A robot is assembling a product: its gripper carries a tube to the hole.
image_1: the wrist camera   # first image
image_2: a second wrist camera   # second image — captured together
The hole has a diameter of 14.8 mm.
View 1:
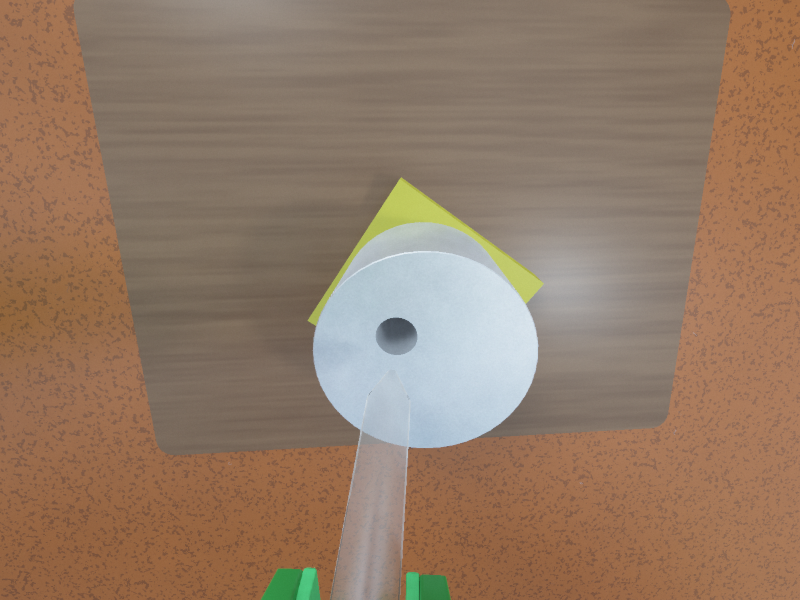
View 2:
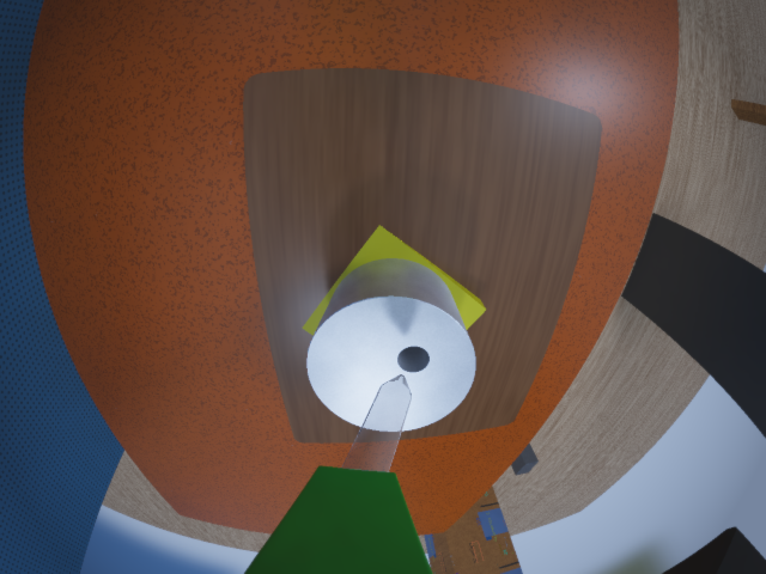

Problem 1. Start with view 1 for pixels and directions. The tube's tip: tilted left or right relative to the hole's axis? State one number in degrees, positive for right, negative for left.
0
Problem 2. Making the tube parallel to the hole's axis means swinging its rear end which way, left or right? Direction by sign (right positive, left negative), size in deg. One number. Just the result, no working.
0
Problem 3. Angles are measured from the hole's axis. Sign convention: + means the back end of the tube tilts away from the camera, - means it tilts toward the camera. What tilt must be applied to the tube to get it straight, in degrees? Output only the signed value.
-13
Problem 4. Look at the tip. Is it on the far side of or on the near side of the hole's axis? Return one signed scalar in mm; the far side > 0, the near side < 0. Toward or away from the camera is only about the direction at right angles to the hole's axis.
5.7
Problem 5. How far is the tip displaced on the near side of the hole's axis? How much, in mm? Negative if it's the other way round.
-5.7
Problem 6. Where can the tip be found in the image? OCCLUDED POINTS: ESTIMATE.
x=391, y=373
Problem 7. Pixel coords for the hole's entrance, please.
x=396, y=336
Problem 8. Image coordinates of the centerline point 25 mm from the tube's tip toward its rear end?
x=383, y=442
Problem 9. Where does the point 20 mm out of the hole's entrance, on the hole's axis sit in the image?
x=393, y=367
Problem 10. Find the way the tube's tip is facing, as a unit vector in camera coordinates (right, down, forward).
[0.07, -0.56, 0.83]
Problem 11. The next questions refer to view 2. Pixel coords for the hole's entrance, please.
x=413, y=359
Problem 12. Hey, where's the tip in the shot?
x=401, y=377
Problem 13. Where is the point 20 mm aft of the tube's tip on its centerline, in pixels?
x=389, y=409
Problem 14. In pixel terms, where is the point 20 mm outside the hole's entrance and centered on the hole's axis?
x=415, y=388
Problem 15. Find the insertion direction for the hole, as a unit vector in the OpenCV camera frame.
[0.04, -0.36, 0.93]
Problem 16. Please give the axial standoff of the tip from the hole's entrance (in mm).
14.5 mm
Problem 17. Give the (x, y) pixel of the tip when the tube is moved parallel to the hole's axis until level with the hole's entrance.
x=401, y=357
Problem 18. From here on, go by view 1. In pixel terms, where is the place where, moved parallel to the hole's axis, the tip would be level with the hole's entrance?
x=394, y=350
